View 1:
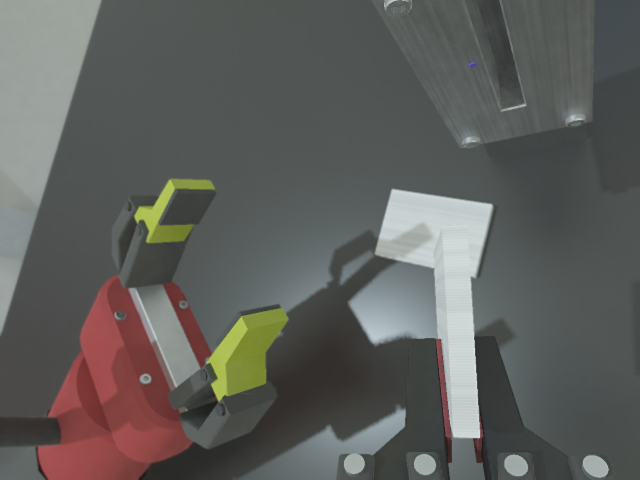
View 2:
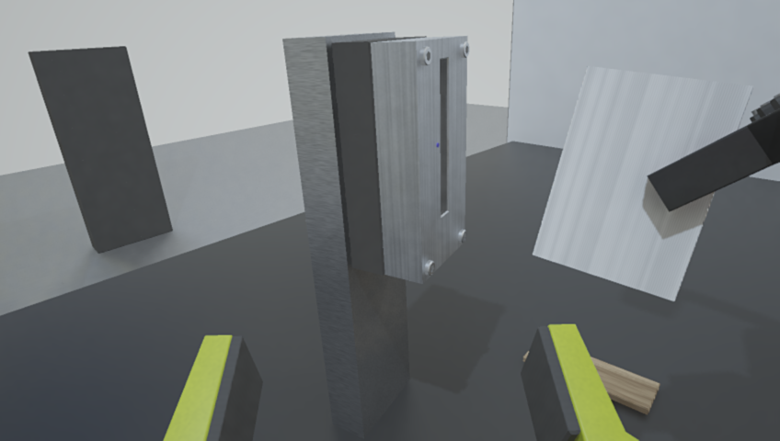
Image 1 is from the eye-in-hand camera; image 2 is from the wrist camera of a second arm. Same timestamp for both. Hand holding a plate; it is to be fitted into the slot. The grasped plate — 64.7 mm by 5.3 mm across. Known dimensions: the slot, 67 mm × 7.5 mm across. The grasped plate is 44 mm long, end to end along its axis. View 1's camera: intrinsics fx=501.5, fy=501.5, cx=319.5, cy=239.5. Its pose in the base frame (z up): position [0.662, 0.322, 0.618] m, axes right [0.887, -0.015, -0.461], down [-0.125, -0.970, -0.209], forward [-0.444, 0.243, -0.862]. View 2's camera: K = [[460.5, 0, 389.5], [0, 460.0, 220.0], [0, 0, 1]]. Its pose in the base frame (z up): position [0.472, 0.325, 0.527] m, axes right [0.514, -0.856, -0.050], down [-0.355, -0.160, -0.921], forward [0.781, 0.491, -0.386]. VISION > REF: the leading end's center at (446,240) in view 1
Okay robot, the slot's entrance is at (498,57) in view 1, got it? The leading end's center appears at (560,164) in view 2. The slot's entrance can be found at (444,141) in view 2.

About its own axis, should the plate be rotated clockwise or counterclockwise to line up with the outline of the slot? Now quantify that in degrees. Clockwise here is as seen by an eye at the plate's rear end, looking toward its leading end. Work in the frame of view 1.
counterclockwise, 16°
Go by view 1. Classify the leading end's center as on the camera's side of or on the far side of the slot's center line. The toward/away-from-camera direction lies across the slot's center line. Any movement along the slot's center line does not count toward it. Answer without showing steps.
far side
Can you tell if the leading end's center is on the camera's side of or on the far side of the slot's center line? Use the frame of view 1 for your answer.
far side
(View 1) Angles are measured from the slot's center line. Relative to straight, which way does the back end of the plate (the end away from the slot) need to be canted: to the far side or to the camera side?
Camera side
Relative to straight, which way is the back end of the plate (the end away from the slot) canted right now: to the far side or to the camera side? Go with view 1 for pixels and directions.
Far side
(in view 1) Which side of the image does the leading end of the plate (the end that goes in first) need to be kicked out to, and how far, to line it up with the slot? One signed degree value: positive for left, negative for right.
2°
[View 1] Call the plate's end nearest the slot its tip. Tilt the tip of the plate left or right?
Left
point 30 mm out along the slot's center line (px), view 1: (509,154)
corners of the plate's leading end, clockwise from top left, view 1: (441,225), (467,224), (449,250), (433,251)
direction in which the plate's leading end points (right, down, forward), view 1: [-0.03, -0.99, 0.12]
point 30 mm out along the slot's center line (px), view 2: (513,147)
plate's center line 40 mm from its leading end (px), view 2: (694,195)
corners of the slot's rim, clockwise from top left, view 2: (440,59), (448,58), (448,210), (441,216)
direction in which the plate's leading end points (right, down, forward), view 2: [-0.83, -0.29, 0.48]
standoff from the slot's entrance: 52 mm
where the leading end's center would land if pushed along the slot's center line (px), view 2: (424,151)
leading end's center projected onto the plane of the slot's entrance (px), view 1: (433,75)
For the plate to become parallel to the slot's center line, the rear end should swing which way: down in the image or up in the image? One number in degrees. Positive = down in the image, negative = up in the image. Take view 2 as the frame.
-7
